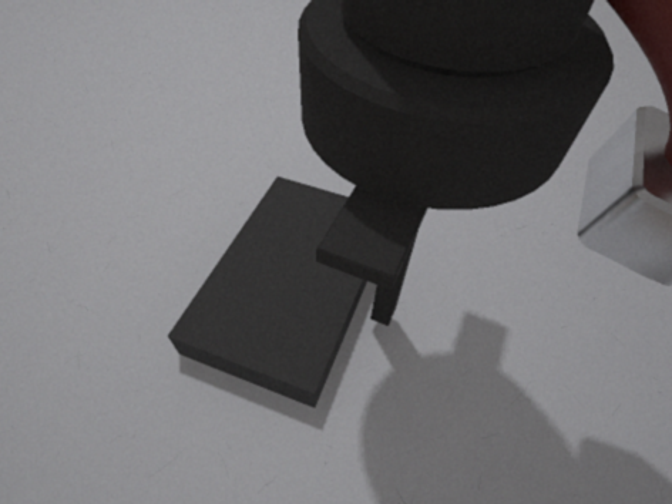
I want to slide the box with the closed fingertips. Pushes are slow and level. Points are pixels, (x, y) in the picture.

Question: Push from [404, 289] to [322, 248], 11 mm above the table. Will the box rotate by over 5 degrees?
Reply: Yes.
